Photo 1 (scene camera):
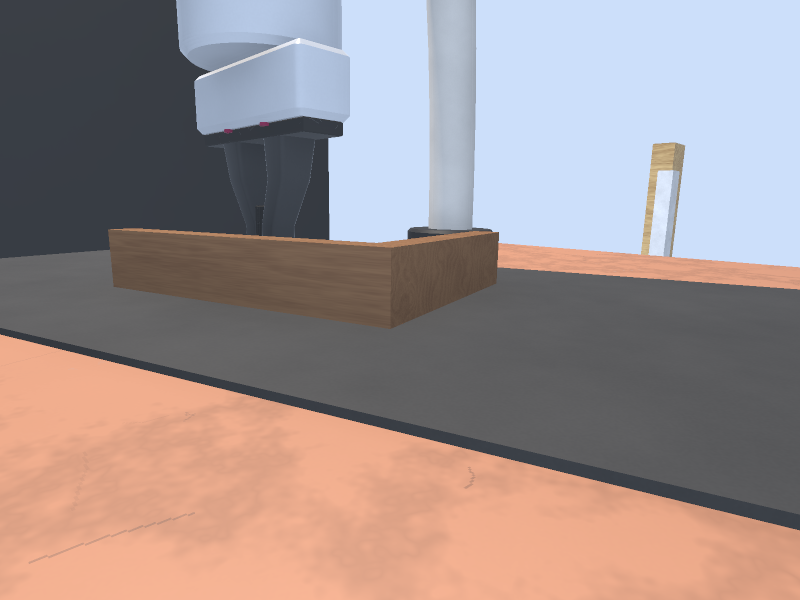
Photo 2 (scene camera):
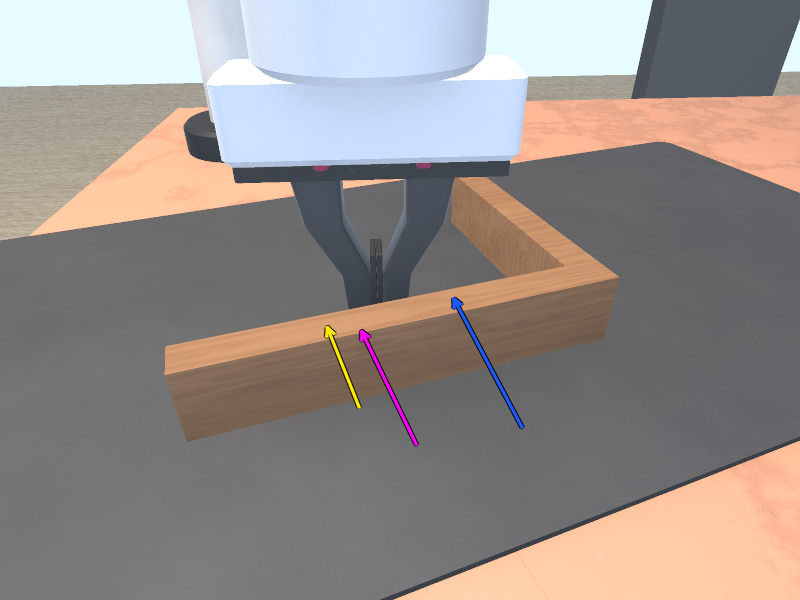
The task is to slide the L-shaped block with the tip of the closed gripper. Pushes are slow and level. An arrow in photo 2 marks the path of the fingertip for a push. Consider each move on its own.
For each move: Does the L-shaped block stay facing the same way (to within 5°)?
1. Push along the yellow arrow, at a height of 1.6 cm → No
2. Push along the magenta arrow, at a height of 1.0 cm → No
